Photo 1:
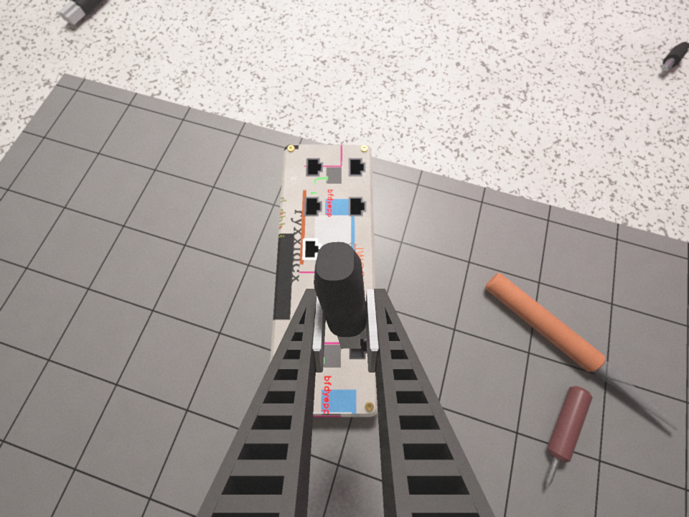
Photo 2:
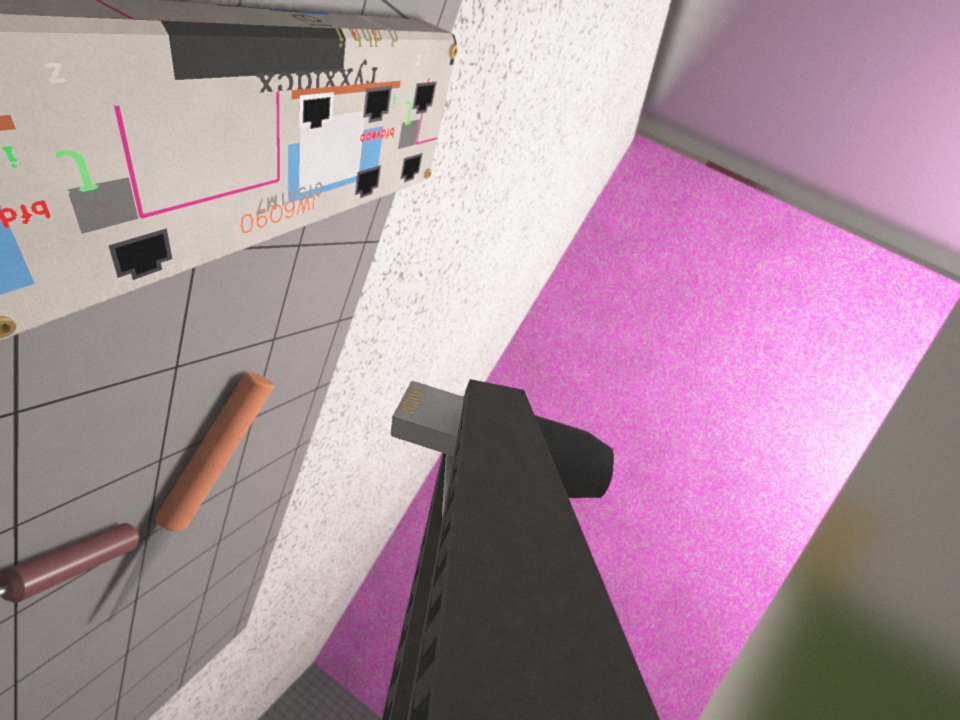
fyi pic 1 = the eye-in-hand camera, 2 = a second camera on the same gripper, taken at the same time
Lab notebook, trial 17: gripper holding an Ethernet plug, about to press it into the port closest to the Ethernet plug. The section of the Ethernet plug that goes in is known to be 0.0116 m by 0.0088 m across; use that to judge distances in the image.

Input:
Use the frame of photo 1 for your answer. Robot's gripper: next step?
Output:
Swing the Ethernet plug's rear end 5° right and 15° down in the image, pivoting on its tip. Move the Ethernet plug 5 mm right. Then push it straight in.
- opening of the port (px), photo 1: (357, 346)
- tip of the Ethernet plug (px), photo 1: (350, 332)
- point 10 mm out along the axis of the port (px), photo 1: (357, 345)
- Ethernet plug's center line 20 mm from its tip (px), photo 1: (345, 308)
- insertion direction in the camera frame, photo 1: [0.00, 0.30, 0.95]
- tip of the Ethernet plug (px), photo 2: (400, 407)
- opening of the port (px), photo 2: (142, 252)
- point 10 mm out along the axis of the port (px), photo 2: (169, 270)
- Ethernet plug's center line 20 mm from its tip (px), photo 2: (487, 434)
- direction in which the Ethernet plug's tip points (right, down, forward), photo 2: [-0.95, -0.30, 0.05]
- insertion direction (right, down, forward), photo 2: [-0.84, -0.51, 0.19]
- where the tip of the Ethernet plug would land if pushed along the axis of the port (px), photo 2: (140, 235)
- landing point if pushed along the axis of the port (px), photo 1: (348, 345)

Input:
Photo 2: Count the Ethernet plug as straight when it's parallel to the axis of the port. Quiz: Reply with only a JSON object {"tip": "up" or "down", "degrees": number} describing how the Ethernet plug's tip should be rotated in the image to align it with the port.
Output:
{"tip": "up", "degrees": 16}

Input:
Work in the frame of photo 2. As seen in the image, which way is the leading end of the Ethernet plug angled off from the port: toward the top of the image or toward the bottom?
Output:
bottom

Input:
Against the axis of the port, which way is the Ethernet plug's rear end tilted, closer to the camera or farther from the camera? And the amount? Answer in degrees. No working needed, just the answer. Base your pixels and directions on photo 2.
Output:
5° farther

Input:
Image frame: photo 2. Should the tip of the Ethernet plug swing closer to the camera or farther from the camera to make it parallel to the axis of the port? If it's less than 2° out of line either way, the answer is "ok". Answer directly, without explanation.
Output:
farther
